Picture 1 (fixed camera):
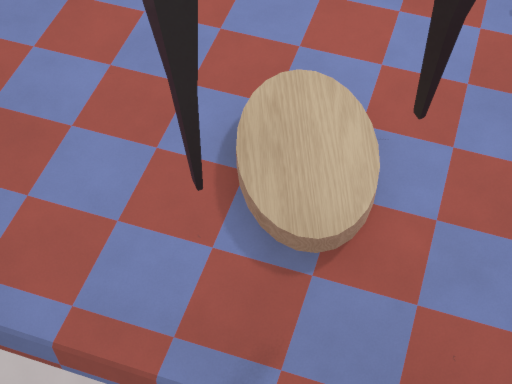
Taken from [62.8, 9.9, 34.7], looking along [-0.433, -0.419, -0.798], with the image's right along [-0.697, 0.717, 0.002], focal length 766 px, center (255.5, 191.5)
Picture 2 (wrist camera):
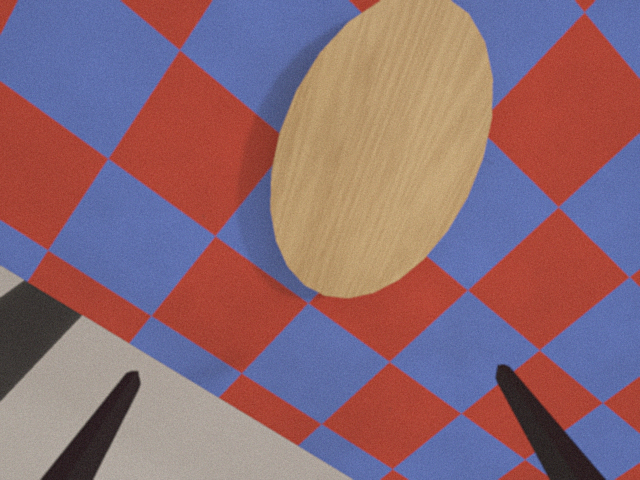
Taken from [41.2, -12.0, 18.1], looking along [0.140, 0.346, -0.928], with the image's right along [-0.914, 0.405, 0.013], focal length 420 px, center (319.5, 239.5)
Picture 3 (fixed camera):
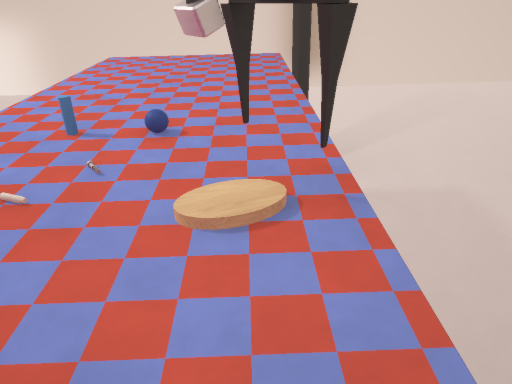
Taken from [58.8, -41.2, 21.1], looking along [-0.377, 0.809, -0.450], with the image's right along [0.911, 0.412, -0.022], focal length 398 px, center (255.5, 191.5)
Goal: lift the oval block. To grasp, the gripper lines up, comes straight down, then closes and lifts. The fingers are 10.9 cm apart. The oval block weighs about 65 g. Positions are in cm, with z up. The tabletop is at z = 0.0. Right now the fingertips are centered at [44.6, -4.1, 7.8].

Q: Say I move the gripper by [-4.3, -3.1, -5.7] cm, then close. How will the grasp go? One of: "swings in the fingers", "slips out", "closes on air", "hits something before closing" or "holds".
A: closes on air
